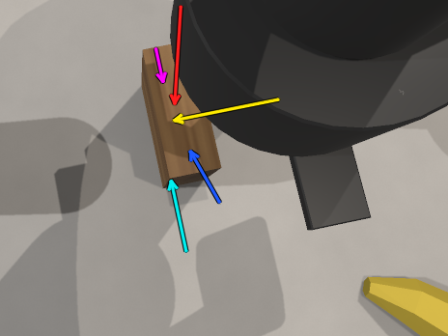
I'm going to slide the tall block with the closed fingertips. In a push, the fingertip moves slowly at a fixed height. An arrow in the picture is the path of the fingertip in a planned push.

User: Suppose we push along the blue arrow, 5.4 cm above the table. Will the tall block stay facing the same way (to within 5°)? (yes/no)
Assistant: yes
